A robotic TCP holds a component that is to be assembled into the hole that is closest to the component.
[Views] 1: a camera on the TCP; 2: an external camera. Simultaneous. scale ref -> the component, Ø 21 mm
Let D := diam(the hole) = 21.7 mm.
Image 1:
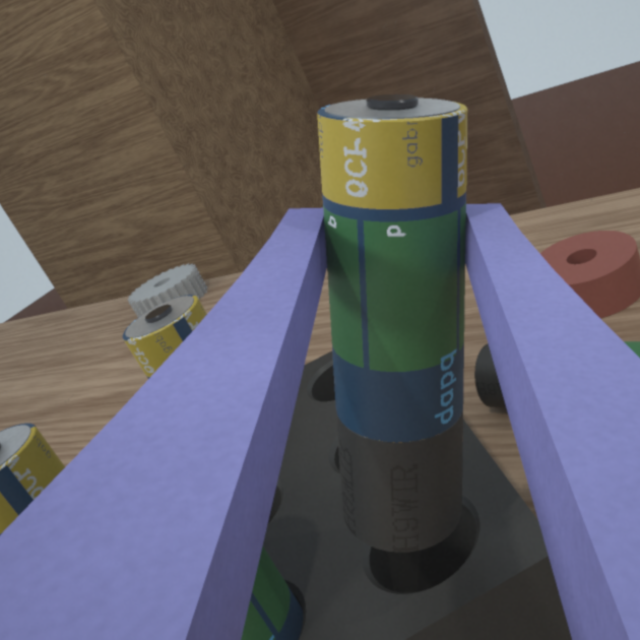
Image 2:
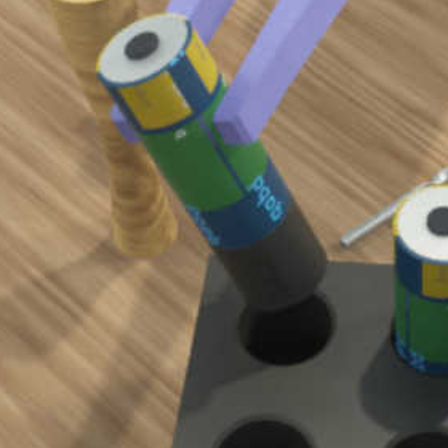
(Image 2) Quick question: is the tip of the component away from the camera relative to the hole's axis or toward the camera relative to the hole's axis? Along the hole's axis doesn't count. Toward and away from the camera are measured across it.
Away
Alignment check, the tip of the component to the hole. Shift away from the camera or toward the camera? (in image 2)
Toward
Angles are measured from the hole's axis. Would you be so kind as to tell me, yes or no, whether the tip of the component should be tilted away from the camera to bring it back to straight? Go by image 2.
Yes
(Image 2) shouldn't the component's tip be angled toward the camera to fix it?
no
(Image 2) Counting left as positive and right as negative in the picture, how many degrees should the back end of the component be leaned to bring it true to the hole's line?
-18°
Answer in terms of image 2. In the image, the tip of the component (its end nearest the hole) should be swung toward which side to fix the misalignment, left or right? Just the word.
left
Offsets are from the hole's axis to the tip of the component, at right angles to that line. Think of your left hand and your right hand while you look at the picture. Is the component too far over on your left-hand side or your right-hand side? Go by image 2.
It's too far over on the right-hand side.
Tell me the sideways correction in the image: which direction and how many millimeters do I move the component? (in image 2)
Left, 1.3 mm
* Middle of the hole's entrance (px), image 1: [420, 537]
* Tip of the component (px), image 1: [402, 508]
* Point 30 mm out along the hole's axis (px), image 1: [358, 415]
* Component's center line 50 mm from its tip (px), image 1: [395, 241]
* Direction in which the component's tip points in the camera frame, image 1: [0.02, 0.94, 0.35]
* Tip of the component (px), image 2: [284, 275]
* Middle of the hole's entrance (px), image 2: [284, 322]
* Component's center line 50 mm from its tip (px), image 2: [187, 119]
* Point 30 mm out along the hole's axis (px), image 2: [274, 242]
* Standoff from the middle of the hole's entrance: 12.0 mm
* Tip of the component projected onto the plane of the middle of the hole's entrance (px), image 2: [288, 306]
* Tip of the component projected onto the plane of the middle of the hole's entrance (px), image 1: [426, 555]
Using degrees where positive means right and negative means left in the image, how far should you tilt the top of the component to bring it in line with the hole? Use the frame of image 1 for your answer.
-20°
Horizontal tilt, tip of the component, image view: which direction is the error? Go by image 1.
Left
